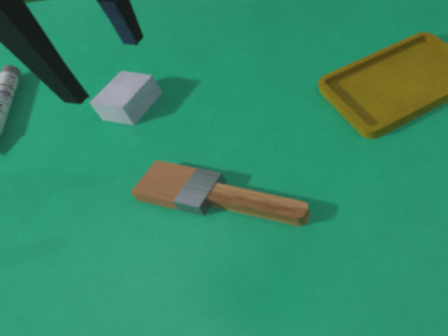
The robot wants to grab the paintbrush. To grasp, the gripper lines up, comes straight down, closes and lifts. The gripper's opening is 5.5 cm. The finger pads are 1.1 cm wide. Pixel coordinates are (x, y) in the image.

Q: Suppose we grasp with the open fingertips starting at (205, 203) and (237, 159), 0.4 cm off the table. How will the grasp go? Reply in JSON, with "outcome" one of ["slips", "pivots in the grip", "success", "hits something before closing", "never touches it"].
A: {"outcome": "hits something before closing"}
